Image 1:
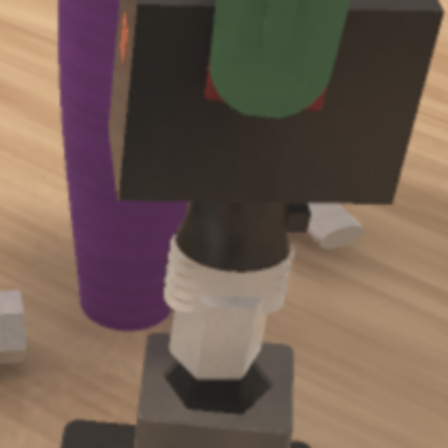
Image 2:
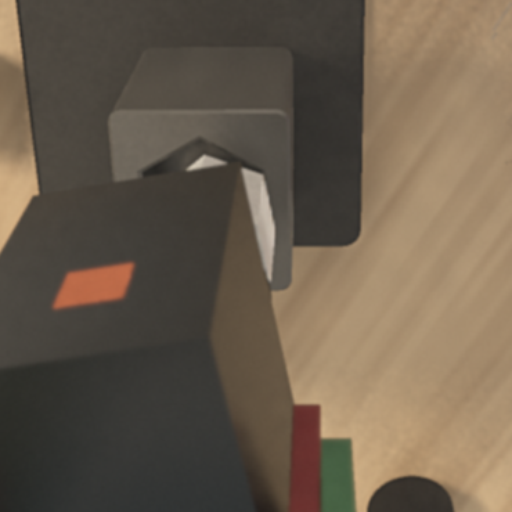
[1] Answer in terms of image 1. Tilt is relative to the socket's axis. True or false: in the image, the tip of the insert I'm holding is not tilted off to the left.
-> False
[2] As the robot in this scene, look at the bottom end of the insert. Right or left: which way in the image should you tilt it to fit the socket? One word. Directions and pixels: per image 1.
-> right
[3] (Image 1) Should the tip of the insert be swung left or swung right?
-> It should be swung right.
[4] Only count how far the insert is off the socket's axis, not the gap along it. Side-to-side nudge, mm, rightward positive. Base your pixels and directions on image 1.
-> 1 mm
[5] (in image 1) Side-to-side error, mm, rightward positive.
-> -1 mm
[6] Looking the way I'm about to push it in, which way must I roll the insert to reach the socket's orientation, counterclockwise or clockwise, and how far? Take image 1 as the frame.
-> Clockwise, 10°.
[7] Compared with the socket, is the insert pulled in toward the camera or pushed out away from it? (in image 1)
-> Pushed out
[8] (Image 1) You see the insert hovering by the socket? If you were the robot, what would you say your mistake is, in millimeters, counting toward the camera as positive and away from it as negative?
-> -2 mm
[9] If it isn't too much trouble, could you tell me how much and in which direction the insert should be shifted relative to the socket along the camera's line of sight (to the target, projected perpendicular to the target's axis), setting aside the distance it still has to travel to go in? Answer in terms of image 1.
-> 2 mm toward the camera
